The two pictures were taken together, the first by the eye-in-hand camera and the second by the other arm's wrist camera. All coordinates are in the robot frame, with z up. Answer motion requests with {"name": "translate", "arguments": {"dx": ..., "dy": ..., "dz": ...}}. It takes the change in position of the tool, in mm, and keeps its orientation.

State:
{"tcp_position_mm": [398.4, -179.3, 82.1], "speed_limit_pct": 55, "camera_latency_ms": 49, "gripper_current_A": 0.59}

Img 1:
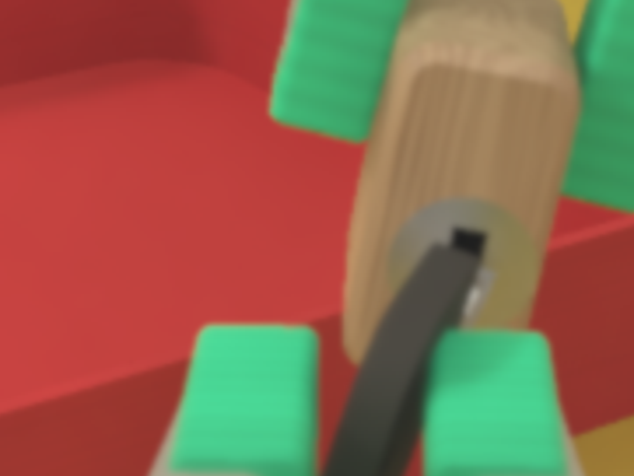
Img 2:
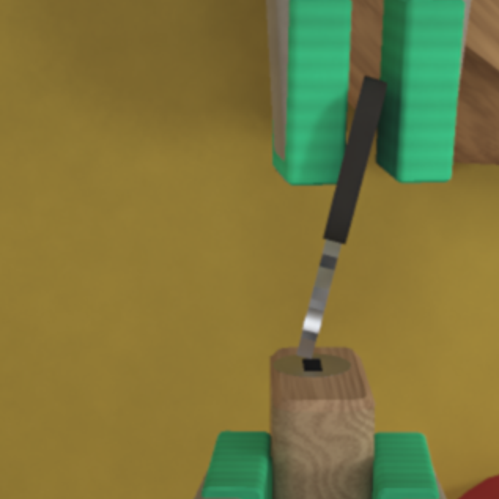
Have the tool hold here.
{"name": "translate", "arguments": {"dx": 0.0, "dy": 0.0, "dz": 0.0}}
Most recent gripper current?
0.59 A
